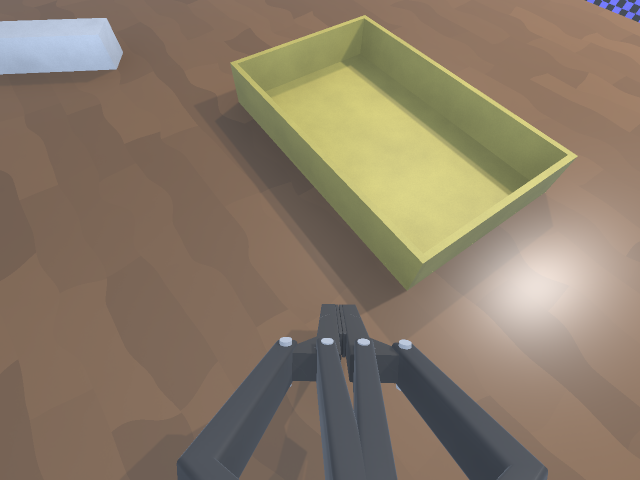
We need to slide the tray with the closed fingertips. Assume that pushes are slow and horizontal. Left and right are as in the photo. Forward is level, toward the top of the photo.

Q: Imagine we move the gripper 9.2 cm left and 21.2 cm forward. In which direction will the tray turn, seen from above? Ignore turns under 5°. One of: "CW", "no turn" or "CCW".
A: no turn

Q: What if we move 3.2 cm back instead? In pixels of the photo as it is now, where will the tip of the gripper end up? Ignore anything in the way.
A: (340, 382)
